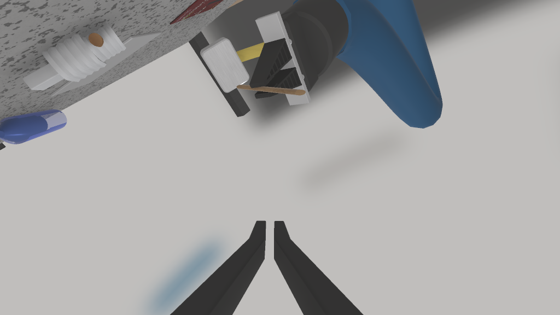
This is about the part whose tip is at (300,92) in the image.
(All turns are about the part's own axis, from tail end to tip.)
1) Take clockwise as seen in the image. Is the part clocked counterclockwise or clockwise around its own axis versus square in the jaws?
Clockwise
